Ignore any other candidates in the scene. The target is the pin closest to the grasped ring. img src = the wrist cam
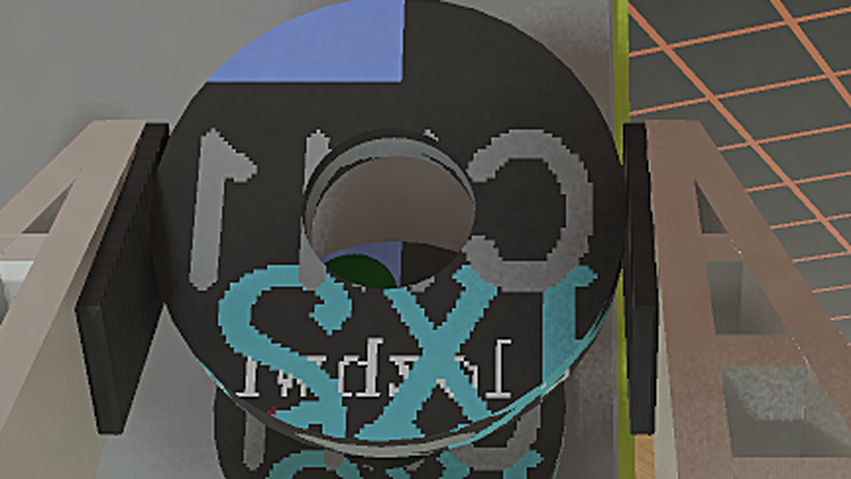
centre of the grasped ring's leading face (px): (394, 232)
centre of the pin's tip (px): (351, 297)
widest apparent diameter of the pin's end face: 93 px
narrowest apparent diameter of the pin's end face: 86 px
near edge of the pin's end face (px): (364, 339)
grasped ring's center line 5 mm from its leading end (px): (389, 210)
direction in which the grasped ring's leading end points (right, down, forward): [0.00, 0.38, 0.93]
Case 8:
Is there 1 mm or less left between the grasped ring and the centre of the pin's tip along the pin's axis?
no
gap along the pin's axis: 11.2 mm
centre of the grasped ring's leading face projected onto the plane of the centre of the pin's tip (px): (406, 279)
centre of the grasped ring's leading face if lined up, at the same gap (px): (335, 251)
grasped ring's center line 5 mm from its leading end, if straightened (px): (389, 209)
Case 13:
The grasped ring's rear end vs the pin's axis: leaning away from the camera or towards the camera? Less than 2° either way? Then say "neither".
neither
